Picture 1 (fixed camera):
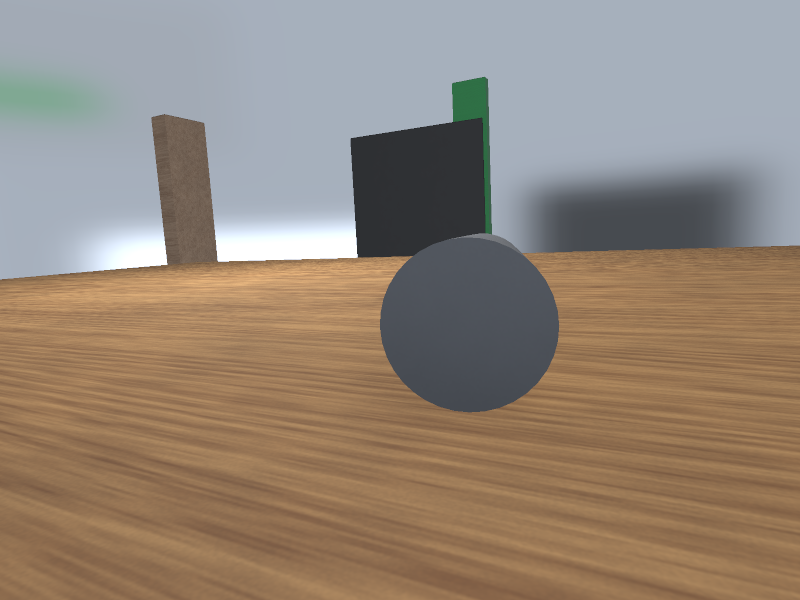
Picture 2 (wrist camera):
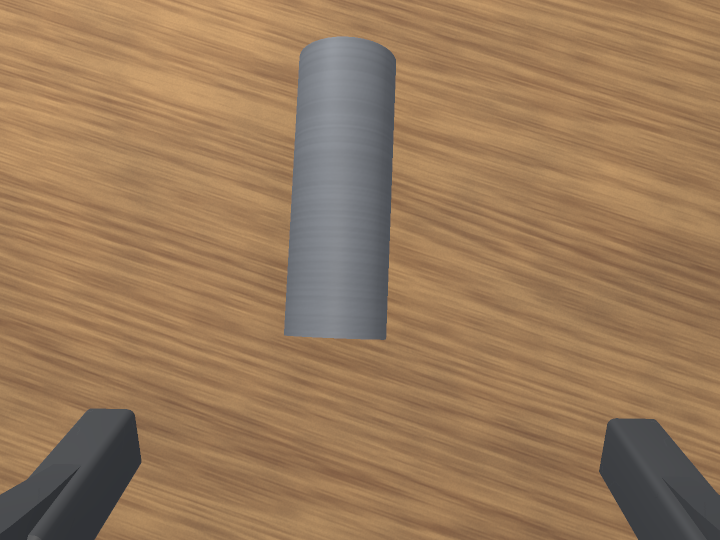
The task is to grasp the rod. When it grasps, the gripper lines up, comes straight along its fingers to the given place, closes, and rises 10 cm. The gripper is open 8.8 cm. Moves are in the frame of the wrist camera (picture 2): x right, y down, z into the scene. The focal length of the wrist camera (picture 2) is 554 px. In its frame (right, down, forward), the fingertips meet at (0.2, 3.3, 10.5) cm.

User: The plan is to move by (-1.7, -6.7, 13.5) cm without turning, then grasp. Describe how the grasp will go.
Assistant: It's held firmly, and lifts cleanly.

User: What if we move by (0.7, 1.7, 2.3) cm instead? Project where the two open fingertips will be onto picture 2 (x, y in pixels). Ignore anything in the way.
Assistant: (207, 479) and (587, 487)
